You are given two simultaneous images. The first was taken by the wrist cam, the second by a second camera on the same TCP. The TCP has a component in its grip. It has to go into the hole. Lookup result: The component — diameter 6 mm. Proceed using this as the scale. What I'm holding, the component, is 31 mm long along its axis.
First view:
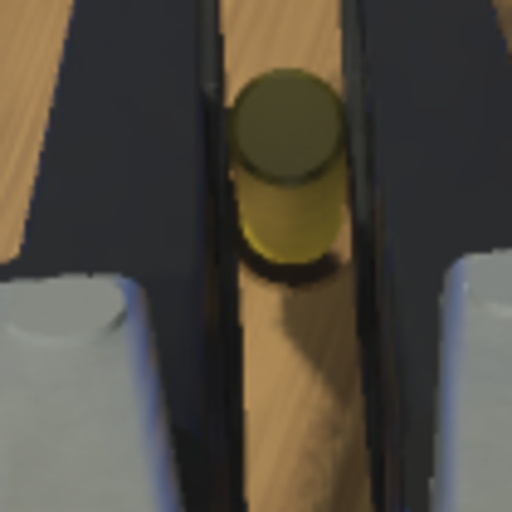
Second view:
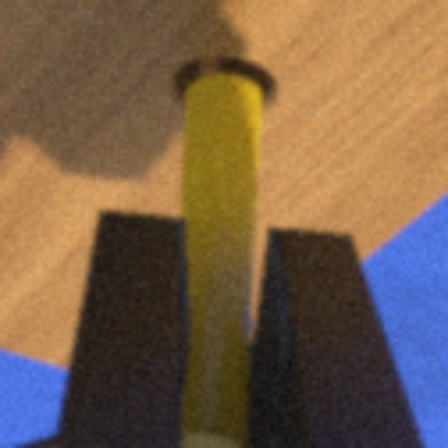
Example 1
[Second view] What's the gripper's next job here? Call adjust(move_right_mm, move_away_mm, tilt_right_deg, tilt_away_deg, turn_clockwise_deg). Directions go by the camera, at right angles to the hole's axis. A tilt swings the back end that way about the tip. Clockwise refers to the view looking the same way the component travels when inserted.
adjust(-0.1, -0.2, 0, 0, 0)
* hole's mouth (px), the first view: (294, 217)
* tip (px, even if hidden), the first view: (292, 213)
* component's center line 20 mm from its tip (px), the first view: (289, 161)
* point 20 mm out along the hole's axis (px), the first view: (290, 164)
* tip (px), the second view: (224, 92)
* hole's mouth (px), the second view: (223, 89)
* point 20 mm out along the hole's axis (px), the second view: (211, 309)
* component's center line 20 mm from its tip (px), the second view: (212, 312)
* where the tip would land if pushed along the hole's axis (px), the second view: (224, 90)
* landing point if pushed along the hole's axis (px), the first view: (292, 214)
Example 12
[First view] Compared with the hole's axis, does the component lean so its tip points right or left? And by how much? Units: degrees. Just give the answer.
0 degrees
